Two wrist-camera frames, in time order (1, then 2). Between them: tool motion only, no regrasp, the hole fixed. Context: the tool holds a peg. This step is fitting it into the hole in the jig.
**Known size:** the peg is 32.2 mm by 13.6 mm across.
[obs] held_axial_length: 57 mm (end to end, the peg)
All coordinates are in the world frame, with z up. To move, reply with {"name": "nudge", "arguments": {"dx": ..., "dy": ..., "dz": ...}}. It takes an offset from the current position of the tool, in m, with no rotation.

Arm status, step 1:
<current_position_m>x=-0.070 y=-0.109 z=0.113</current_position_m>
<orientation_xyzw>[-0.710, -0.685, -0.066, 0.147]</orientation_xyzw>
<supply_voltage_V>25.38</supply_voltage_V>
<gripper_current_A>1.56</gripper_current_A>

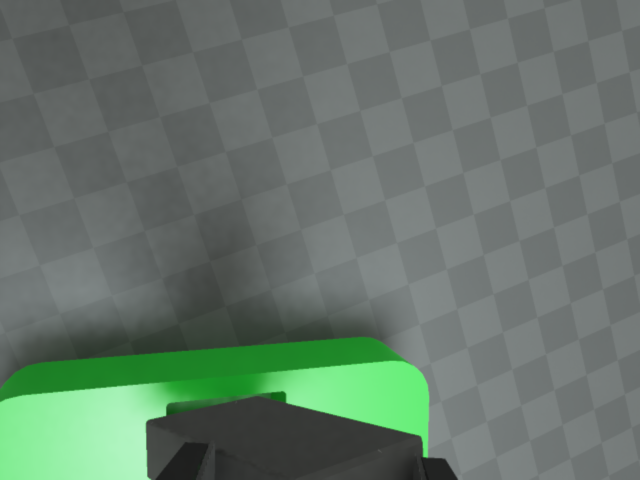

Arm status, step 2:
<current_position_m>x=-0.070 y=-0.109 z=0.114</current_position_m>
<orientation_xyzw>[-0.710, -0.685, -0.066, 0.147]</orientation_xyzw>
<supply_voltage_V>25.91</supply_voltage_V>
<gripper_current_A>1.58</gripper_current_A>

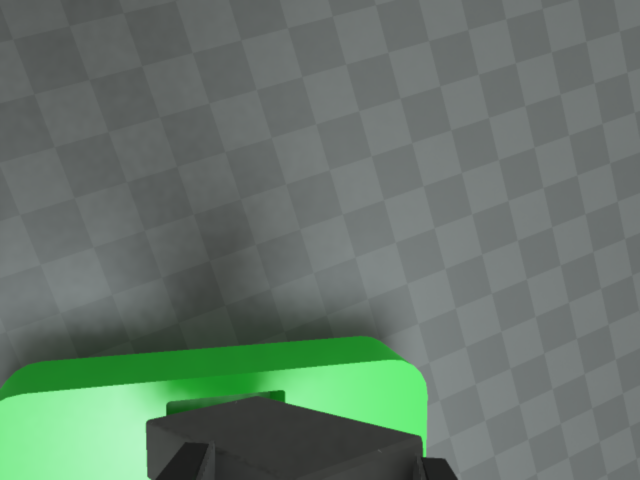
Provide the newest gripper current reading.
1.58 A

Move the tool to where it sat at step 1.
{"name": "nudge", "arguments": {"dx": 0.000, "dy": 0.000, "dz": -0.001}}
